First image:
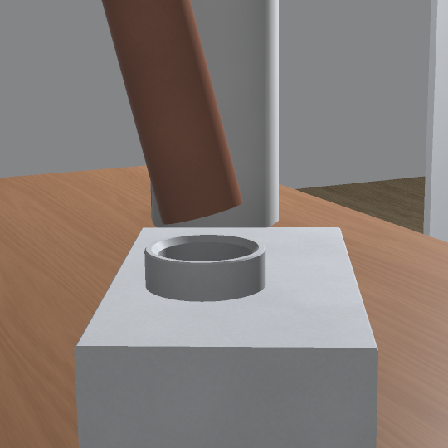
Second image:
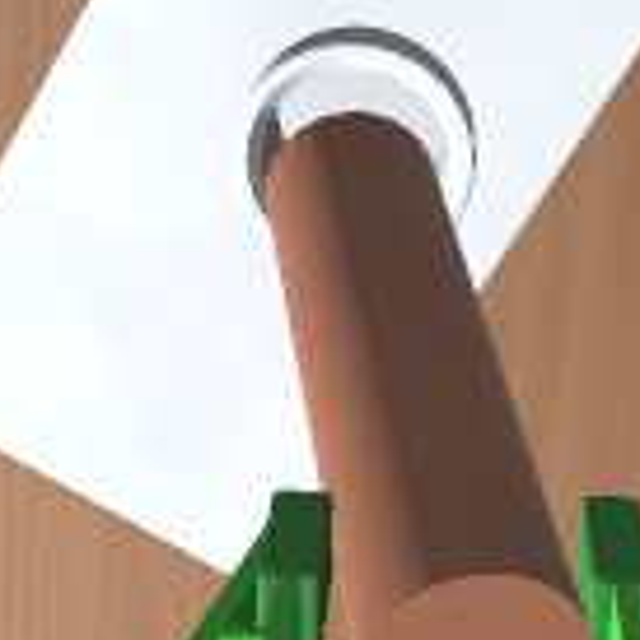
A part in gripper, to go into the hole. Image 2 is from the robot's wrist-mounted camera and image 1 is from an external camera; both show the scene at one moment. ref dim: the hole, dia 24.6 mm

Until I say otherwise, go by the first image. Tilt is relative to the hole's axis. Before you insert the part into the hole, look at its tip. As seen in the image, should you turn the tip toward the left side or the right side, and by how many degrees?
The left side, 14 degrees
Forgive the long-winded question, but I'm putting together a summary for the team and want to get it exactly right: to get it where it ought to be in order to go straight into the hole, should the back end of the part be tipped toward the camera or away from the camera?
Toward
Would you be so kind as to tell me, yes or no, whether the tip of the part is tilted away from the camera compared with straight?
No
